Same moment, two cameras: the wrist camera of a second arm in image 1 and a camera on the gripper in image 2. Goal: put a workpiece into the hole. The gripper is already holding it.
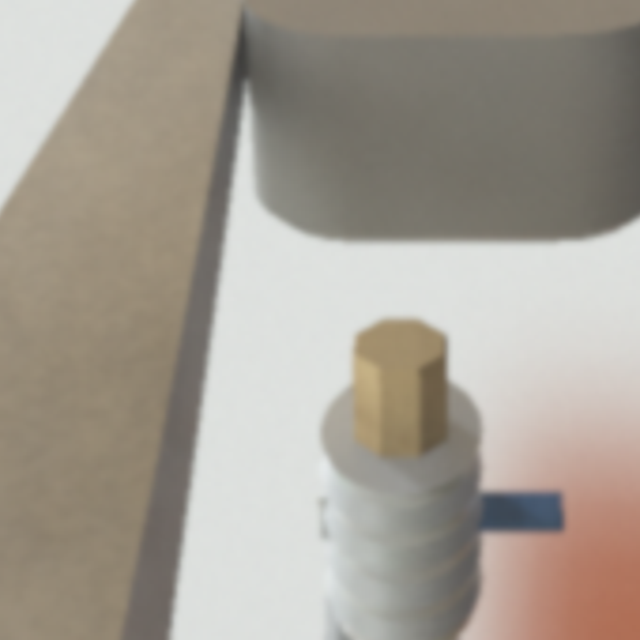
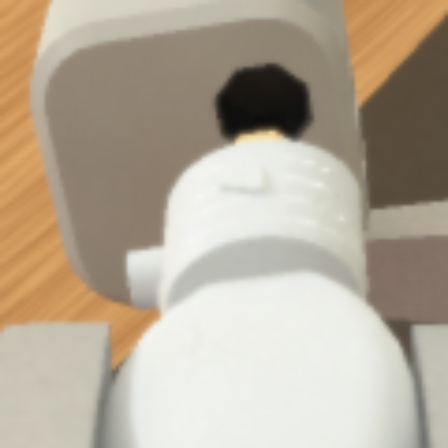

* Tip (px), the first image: (399, 343)
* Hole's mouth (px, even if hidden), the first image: (397, 196)
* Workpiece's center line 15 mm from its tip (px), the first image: (403, 510)
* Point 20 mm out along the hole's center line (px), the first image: (401, 432)
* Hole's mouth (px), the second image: (263, 109)
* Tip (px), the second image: (264, 168)
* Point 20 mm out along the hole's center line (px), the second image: (263, 211)
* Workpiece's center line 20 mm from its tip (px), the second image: (262, 284)
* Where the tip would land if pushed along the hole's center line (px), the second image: (264, 109)
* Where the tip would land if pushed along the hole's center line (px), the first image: (396, 197)
